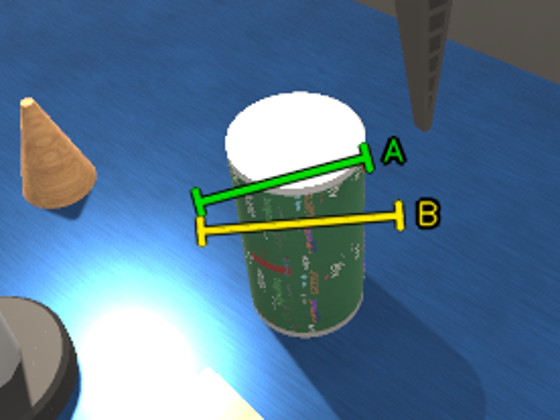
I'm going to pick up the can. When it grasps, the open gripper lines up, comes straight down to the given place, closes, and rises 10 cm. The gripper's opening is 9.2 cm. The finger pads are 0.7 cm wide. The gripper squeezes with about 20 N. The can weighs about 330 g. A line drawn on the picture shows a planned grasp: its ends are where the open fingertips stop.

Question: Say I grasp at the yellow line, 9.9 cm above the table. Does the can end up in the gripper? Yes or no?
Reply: No
